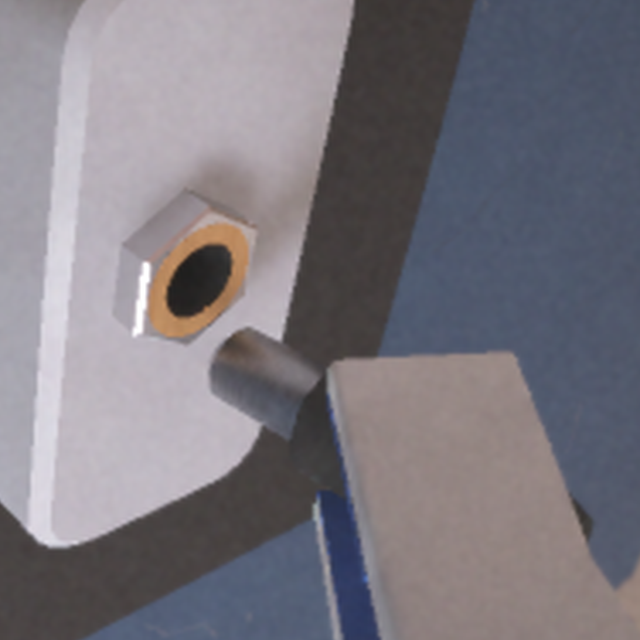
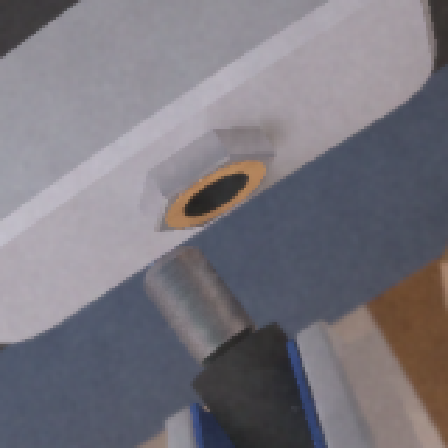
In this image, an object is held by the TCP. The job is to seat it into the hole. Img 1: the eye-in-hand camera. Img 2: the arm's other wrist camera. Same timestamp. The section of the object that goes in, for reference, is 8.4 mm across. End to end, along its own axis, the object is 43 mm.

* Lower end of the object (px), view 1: (227, 358)
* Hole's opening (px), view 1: (199, 280)
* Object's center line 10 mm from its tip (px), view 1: (299, 398)
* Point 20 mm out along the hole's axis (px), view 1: (338, 388)
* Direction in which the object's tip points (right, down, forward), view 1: [-0.70, -0.49, 0.52]
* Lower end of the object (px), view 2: (165, 261)
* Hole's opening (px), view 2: (216, 194)
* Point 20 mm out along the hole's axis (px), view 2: (303, 340)
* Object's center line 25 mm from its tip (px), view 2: (288, 429)
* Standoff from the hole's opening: 2.2 mm
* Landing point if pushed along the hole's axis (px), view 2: (156, 246)
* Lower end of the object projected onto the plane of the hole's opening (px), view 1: (213, 347)
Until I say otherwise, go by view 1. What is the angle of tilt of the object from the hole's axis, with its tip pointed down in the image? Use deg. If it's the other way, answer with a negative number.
+8
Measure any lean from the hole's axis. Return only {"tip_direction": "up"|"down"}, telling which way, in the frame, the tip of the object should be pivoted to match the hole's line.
{"tip_direction": "up"}
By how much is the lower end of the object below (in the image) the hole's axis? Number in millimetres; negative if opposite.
+4.6
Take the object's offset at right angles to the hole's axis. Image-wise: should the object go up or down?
Up
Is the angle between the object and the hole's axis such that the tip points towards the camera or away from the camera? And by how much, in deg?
Towards, 1°
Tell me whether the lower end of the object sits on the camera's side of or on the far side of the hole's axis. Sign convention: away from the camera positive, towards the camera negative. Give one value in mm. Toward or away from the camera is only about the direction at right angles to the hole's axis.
+9.6
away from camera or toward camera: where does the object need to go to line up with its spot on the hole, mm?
toward camera, 9.6 mm
